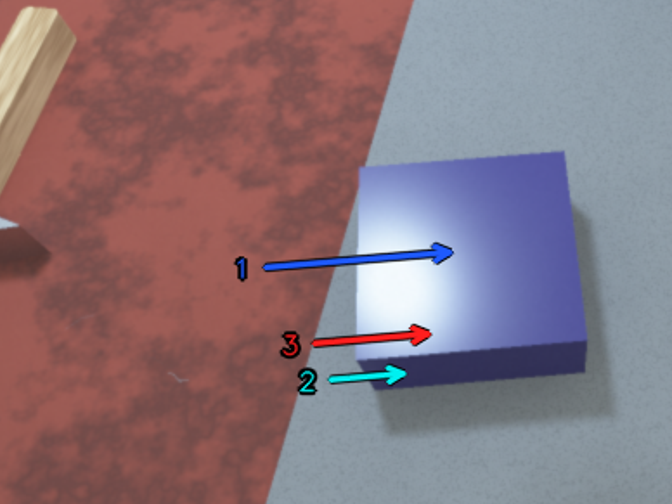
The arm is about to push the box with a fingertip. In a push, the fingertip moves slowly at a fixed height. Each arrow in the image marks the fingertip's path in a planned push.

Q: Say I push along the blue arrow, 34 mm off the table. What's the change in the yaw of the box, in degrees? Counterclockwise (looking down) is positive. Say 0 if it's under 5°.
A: 0
